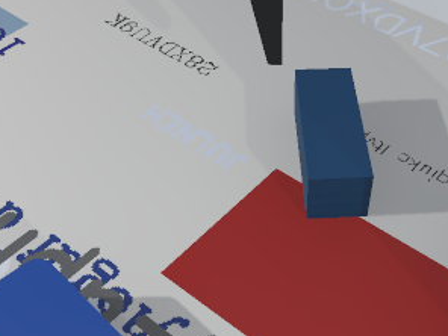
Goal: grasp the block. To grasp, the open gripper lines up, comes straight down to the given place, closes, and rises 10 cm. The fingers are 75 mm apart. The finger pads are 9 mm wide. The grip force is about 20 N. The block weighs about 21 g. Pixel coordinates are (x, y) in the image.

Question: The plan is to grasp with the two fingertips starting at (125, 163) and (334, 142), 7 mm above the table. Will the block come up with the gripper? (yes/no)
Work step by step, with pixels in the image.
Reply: Way in: a finger hits the block at (344, 109).
Answer: no
